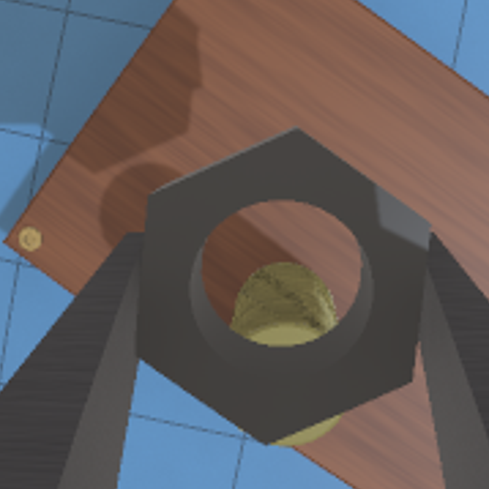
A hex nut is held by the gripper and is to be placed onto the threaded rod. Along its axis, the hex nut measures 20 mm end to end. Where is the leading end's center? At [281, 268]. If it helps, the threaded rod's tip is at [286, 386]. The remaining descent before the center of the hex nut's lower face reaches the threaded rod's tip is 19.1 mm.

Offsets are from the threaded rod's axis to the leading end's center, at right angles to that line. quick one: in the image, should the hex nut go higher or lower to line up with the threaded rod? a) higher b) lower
b
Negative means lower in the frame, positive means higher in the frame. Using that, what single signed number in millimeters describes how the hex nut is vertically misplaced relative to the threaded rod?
+24.2 mm
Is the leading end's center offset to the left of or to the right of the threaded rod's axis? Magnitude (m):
Left, 0.0008 m
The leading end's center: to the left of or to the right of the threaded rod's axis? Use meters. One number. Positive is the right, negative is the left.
-0.0008
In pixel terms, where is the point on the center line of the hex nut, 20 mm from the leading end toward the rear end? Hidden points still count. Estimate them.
[281, 290]
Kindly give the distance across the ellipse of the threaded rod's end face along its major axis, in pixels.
123 px
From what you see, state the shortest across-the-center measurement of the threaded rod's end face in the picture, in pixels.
116 px
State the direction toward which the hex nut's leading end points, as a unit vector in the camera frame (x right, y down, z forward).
[-0.01, 0.01, 1.00]
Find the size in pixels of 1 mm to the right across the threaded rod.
5.7
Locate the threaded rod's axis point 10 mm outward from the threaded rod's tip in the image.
[286, 402]
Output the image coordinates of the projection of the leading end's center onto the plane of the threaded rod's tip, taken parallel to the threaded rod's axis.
[281, 251]
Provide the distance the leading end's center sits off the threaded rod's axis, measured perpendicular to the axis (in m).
0.0243 m
